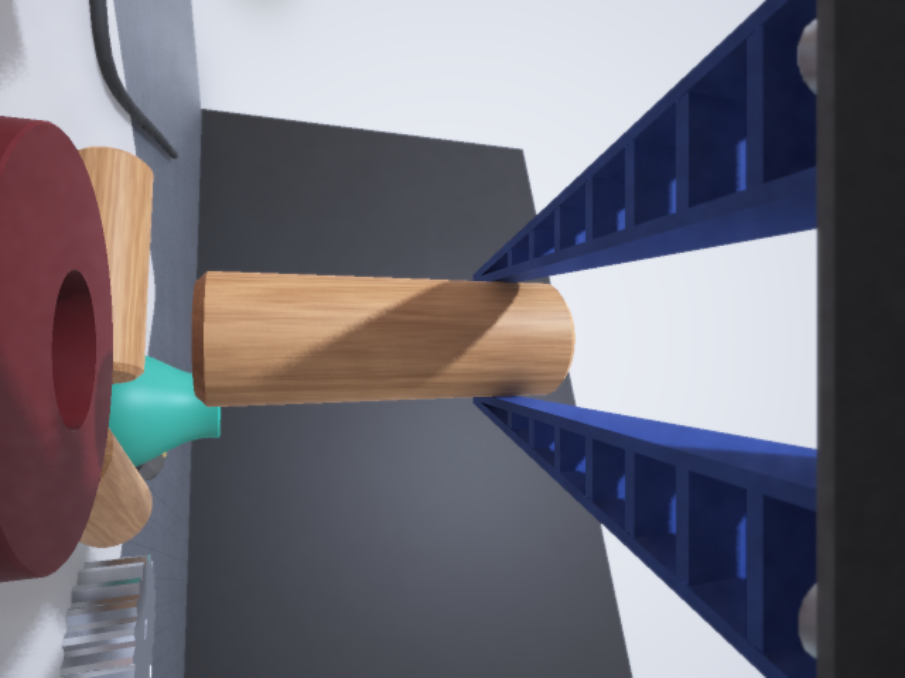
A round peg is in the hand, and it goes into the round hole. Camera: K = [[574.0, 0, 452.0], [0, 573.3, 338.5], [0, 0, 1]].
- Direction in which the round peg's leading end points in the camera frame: [-0.94, 0.00, -0.34]
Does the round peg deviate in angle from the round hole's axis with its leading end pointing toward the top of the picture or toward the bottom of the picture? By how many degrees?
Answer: 0°
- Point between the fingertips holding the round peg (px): (481, 338)
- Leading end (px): (196, 339)
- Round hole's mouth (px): (76, 350)
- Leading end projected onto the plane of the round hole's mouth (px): (83, 339)
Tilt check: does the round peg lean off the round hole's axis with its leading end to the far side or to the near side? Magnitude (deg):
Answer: 0°
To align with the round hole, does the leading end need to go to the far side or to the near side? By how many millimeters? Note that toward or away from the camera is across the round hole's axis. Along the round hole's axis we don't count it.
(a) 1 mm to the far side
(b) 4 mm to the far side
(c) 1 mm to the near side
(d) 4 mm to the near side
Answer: d
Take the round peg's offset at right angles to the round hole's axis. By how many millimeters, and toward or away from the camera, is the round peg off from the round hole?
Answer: 4 mm away from the camera.
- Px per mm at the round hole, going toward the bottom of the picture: 6.0
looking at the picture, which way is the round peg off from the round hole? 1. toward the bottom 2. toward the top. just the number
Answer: 2
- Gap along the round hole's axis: 18 mm
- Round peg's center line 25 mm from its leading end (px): (334, 339)
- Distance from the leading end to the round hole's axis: 5 mm
